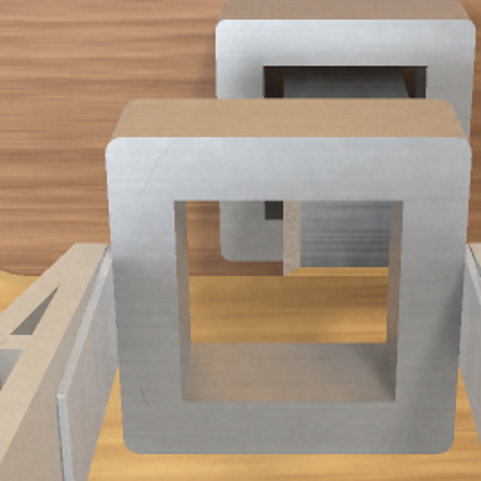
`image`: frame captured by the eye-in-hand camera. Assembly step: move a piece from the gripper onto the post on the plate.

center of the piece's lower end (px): [288, 252]
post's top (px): [353, 218]
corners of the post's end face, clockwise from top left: [300, 167], [408, 167], [404, 267], [300, 267]
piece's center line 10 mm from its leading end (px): [288, 290]
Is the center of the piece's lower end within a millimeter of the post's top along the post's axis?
no
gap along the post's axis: 10.6 mm
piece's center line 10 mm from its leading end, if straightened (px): [288, 290]
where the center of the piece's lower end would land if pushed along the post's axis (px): [288, 218]
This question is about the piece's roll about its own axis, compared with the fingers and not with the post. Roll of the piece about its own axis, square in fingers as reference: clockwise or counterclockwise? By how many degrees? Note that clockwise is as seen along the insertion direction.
0°
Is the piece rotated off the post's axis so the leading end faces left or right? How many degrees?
0°
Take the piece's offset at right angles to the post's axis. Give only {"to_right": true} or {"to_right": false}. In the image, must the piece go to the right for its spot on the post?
{"to_right": true}
